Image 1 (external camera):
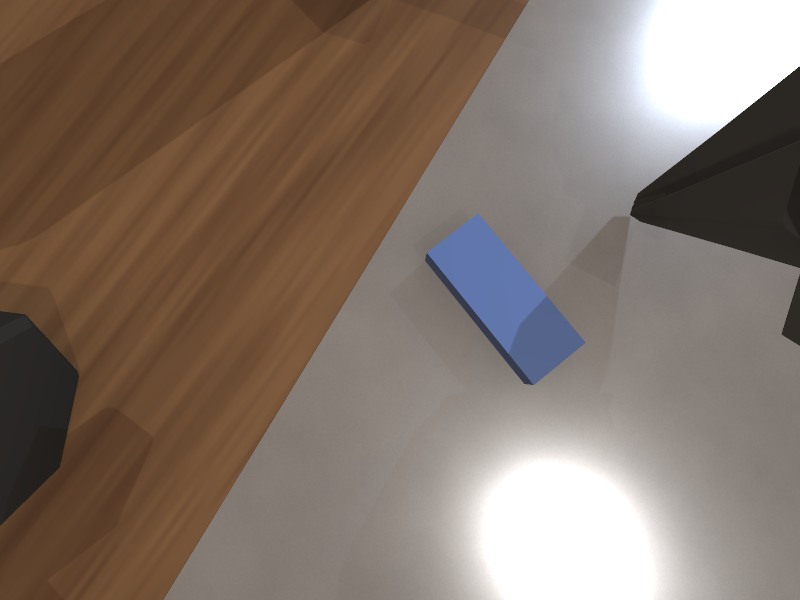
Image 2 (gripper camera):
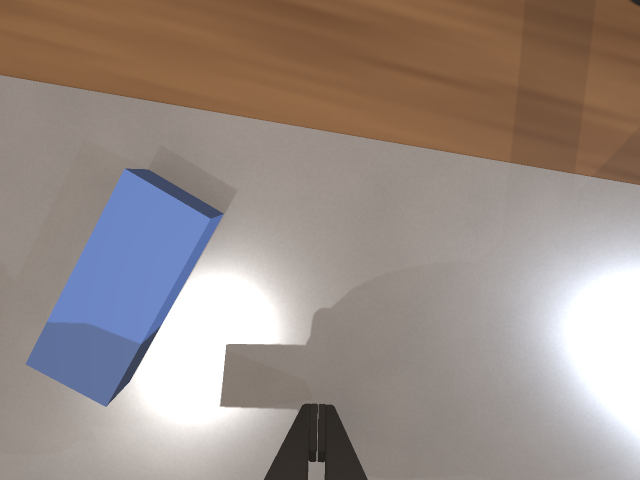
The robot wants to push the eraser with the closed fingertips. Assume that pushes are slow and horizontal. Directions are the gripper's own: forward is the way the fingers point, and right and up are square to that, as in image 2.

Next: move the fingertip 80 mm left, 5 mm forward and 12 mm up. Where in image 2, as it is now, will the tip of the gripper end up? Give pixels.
(39, 360)

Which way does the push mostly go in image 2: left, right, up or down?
left

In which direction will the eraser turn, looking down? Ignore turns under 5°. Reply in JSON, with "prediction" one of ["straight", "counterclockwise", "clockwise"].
{"prediction": "clockwise"}
